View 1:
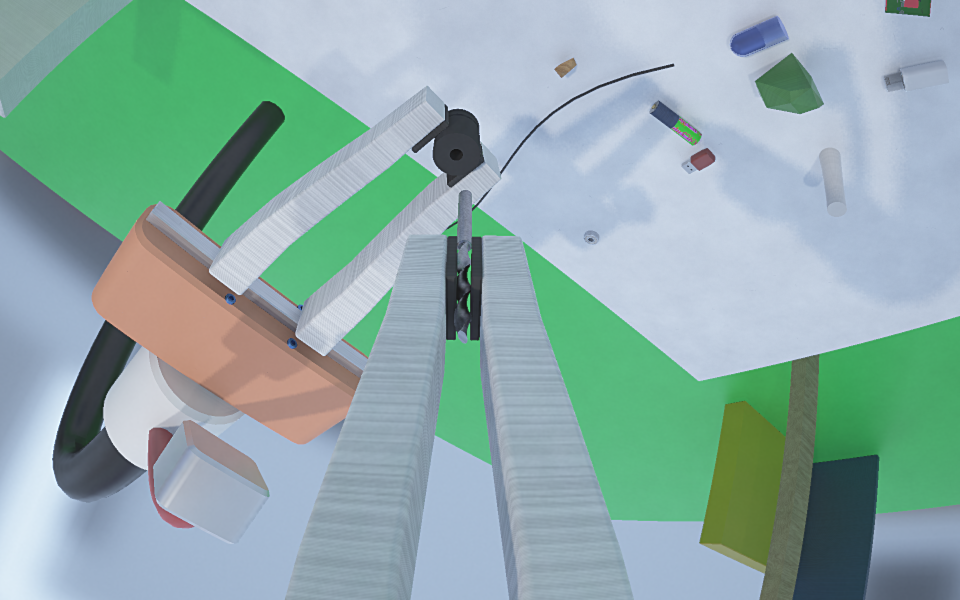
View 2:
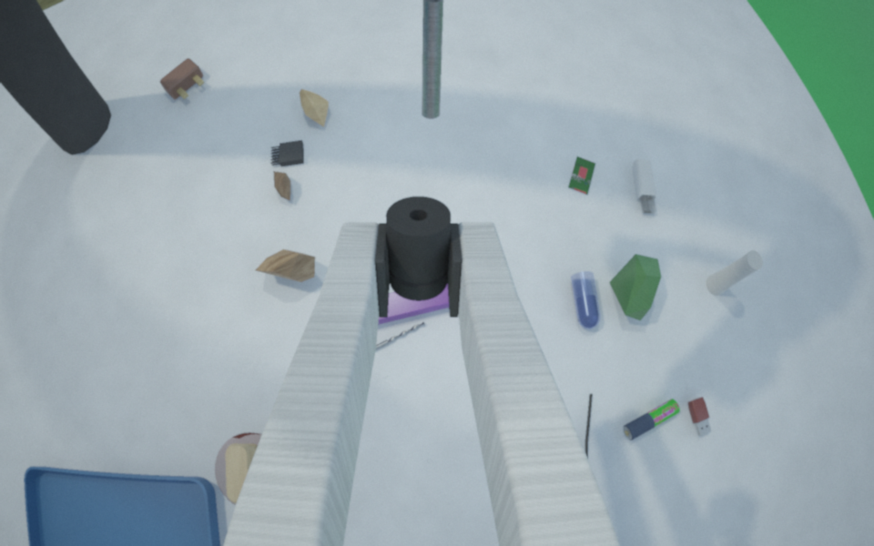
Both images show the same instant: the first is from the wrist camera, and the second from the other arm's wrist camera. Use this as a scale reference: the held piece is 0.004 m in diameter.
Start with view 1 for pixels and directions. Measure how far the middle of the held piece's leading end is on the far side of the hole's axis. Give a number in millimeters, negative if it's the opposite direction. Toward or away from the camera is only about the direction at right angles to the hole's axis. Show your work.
View 1: leading end at (465, 195), hole at (456, 154)
View 2: leading end at (430, 115), hole at (418, 215)
Let g be the gap along the axis, d the offset away from view 1's camera, and s the offset to the right in view 1
s ≈ 3.4 mm
In view 1 it looks 11.8 mm out along the axis: 0.44 g + 0.9 d - 0.02 s = 11.8
In view 2 it looks 21.8 mm out along the axis: 0.79 g - 0.42 d + 0.45 s = 21.8
Solving: g = 25.9 mm, d = 0.5 mm
Final answer: 0.5
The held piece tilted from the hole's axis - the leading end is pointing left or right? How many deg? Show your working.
Leading end at (465, 195)
50 mm back along its center line: (463, 308)
If it were straight, that would be at (463, 308)
The difference has a component of 0.0 px right
At about 4.49 px/mm, that's 0.0 / 4.49 = 0.0 mm
Its back end leans asin(0.0 / 50) = 0° that way
Final answer: 0°
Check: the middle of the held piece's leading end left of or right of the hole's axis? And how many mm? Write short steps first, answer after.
Leading end at (465, 195), hole at (456, 154)
Gap along the axis ≈ 25.9 mm
Pushed straight in, it lands at (466, 156)
Its miss has a component of 10.0 px right
Scale that way ≈ 2.99 px/mm
Offset = 10.0 / 2.99 = 3.3 mm
Final answer: 3.3 mm right
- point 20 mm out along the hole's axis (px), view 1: (454, 183)
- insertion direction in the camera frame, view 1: [-0.01, -0.66, 0.75]
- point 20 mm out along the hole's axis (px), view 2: (418, 143)
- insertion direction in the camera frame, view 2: [-0.02, 0.71, 0.70]
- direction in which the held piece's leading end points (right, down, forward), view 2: [-0.02, 0.71, 0.70]
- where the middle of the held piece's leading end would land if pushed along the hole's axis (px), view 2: (429, 209)
